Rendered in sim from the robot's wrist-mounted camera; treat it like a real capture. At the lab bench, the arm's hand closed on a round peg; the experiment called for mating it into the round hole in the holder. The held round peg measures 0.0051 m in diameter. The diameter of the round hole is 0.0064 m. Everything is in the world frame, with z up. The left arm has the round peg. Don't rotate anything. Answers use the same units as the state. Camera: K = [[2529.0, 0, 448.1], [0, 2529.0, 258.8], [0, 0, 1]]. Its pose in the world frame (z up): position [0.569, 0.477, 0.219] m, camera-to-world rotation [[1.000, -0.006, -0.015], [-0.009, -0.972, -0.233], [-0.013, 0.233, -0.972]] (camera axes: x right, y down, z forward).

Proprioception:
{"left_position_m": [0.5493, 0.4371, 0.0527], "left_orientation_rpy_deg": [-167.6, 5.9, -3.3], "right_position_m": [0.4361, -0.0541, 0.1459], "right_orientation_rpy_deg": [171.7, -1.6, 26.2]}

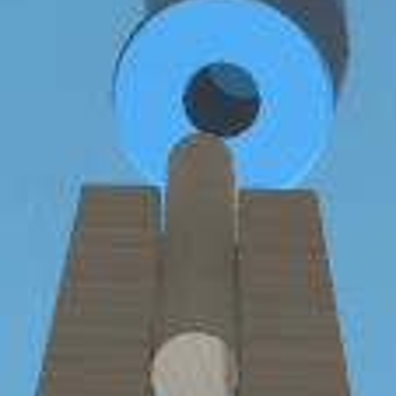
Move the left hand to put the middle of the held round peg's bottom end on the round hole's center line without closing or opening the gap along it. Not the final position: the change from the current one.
[0.0002, 0.0024, 0.0000]
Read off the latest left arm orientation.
[-167.6, 5.9, -3.3]
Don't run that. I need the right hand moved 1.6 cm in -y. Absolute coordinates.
[0.4361, -0.0701, 0.1459]
